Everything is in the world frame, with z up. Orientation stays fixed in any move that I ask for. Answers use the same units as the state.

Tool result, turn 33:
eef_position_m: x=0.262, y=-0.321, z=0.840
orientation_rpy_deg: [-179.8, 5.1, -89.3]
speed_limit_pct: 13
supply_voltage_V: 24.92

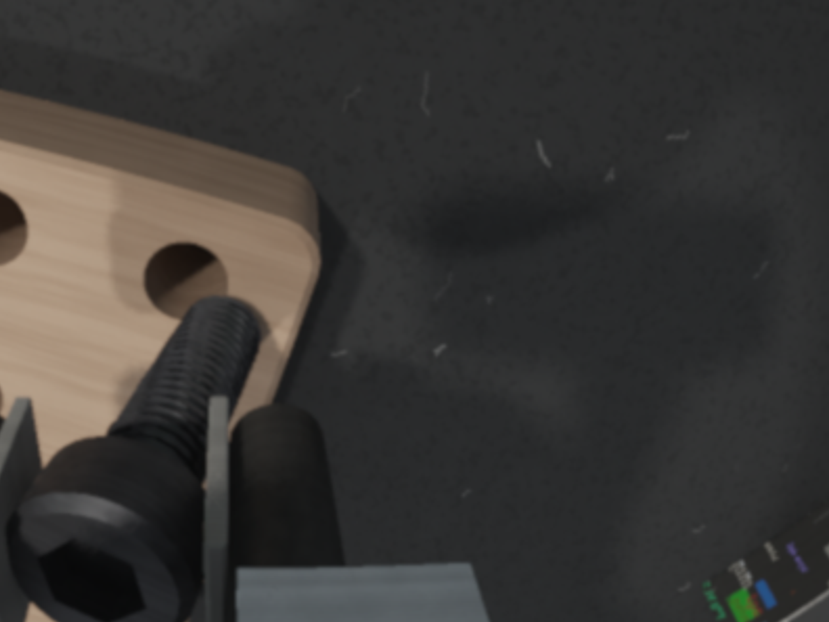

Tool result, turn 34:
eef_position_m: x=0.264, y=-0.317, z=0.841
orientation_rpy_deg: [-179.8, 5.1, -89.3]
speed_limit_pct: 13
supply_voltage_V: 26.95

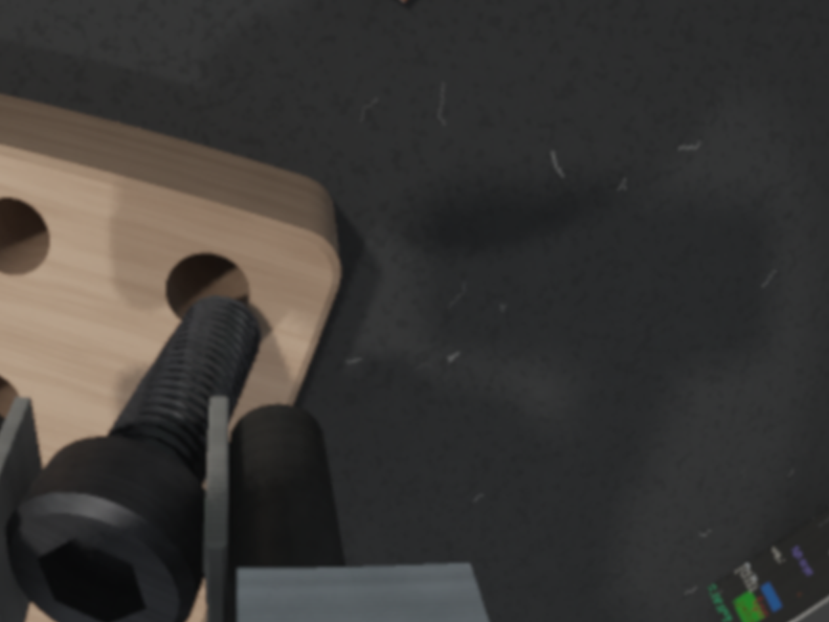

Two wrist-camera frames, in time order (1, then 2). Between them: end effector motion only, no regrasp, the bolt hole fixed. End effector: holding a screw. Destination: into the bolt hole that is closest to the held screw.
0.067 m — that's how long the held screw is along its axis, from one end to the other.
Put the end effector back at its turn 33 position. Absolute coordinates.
x=0.262, y=-0.321, z=0.840
